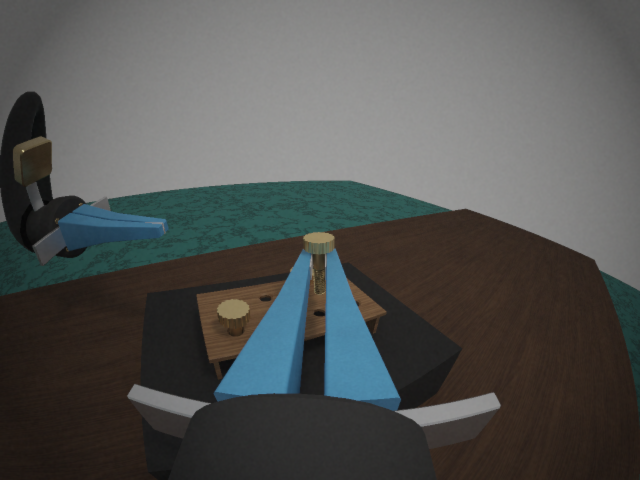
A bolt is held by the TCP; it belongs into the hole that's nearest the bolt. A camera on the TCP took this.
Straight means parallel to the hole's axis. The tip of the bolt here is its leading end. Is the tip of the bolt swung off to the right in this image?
Yes.
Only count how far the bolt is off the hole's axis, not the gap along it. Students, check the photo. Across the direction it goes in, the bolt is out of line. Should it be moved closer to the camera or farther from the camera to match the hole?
Closer
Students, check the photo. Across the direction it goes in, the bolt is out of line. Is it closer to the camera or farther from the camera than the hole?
Farther
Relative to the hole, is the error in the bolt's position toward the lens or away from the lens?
Away from the lens
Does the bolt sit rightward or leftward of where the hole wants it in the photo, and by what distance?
Leftward, 1 mm
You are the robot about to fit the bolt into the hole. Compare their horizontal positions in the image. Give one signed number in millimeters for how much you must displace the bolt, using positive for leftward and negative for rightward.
-1 mm
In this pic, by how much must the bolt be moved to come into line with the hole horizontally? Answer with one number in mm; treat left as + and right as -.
-1 mm
